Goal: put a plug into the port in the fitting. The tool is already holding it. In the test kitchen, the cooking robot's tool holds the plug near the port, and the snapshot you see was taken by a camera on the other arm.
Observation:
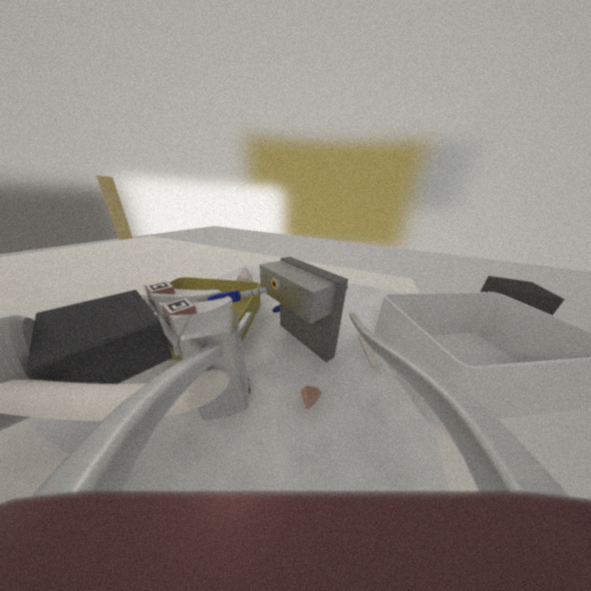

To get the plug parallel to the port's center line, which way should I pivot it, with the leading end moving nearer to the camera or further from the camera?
further
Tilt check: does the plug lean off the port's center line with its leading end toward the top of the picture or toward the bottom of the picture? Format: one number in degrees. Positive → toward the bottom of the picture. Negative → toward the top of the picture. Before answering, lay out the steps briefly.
Leading end at (266, 290)
30 mm back along its center line: (239, 295)
If it were straight, that would be at (240, 297)
The difference has a component of 2.3 px toward the top of the picture
At about 0.97 px/mm, that's 2.3 / 0.97 = 2.4 mm
Its rear end leans asin(2.4 / 30) = 5° that way, so its leading end points toward the bottom of the picture
Answer: +5
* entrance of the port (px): (274, 284)
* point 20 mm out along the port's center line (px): (258, 288)
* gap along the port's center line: 10.8 mm
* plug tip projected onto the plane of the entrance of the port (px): (274, 287)
